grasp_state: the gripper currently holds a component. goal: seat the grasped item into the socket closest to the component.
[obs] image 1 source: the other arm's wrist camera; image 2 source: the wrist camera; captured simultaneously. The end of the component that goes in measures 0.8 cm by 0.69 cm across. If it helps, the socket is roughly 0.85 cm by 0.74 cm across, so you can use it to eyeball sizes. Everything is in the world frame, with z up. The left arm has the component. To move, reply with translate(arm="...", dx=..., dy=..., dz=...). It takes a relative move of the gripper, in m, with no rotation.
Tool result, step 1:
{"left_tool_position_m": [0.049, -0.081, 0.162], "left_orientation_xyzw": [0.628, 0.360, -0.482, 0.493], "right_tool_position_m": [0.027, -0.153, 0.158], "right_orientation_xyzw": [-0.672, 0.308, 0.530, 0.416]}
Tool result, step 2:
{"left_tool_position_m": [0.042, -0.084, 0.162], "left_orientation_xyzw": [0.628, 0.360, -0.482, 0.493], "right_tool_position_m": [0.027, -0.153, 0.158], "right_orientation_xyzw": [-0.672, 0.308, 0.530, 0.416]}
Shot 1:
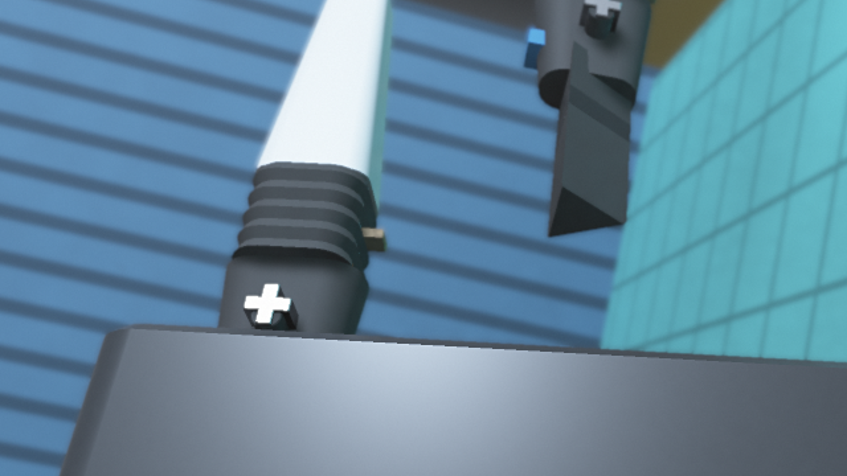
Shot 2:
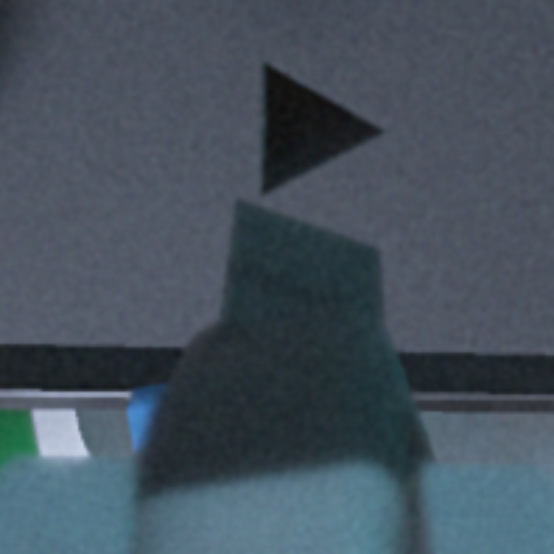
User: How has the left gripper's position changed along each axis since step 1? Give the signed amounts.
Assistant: [-0.007, -0.003, 0.000]
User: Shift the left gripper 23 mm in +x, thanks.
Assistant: translate(arm="left", dx=0.023, dy=0.000, dz=0.000)
